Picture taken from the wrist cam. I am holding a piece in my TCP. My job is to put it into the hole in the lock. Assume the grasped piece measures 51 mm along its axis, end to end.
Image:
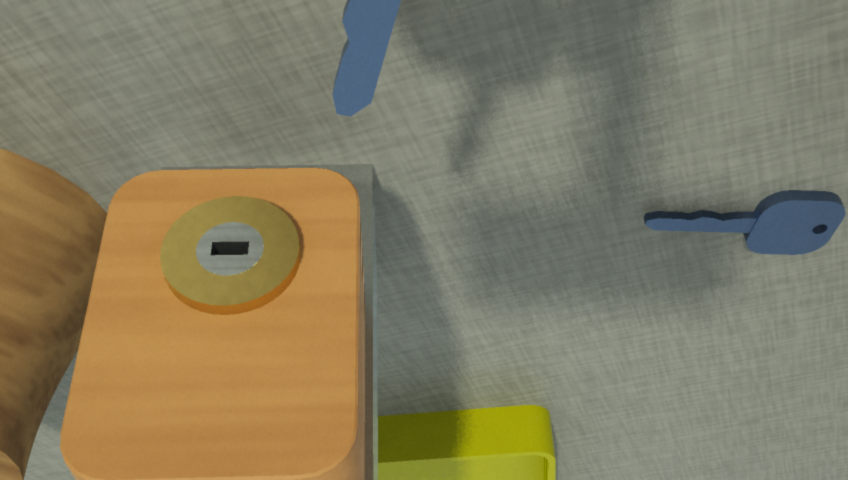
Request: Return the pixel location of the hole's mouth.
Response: [230, 248]
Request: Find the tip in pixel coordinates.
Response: [344, 109]
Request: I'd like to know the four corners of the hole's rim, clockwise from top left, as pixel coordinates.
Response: [212, 242], [249, 241], [248, 254], [210, 255]
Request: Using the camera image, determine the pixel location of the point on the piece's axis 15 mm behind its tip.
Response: [368, 16]
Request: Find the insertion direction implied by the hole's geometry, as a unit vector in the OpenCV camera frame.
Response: [-0.01, 0.61, 0.79]
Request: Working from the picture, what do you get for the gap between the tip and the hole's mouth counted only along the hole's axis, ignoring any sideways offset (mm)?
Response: 50 mm
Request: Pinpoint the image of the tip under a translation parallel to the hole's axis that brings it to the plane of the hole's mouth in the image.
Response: [358, 319]
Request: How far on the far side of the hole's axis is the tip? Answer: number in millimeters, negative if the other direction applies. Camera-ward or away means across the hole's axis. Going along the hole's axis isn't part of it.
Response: -19
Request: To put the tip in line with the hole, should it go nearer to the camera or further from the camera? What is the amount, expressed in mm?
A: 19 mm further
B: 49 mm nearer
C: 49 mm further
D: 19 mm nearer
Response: A
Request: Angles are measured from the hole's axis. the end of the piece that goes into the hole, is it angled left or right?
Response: left
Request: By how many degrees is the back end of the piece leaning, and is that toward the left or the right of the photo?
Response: 14°, toward the right.
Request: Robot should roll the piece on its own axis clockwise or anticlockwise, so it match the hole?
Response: anticlockwise
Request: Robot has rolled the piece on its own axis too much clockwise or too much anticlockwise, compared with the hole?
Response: clockwise
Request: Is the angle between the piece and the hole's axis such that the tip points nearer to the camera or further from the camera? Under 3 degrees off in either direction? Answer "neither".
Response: neither
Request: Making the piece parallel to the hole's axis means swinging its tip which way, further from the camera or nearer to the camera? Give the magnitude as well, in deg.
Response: Further, 1 degree
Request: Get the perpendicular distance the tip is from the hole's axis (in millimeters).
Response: 28 mm
